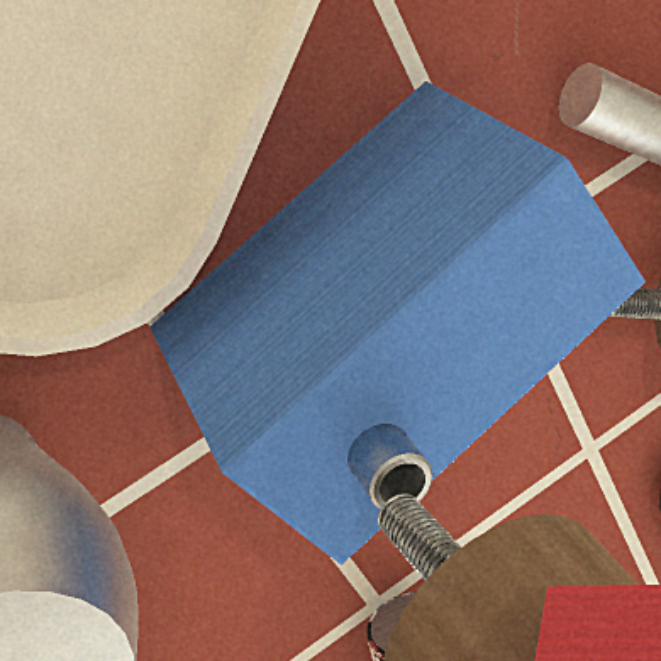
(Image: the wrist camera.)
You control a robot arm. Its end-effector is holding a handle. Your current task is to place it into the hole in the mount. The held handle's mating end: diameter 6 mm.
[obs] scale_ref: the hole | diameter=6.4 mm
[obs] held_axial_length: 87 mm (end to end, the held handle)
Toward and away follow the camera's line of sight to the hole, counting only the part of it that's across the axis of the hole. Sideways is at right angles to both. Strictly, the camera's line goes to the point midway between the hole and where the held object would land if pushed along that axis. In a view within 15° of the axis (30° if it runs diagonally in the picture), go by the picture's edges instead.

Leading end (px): [397, 512]
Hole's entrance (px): [402, 484]
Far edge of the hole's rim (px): [413, 499]
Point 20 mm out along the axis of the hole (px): [471, 576]
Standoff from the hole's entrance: 1.8 mm
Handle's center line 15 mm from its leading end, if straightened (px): [446, 581]
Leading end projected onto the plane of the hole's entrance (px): [391, 504]
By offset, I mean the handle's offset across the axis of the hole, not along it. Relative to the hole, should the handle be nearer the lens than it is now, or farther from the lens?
Nearer
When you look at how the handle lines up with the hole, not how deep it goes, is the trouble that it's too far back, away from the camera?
Yes
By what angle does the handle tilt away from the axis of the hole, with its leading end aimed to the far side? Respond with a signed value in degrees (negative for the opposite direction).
-4
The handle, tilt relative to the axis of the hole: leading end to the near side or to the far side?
Near side
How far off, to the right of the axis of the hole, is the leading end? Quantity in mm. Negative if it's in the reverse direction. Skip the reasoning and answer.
-2.7
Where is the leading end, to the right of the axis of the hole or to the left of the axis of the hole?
Left
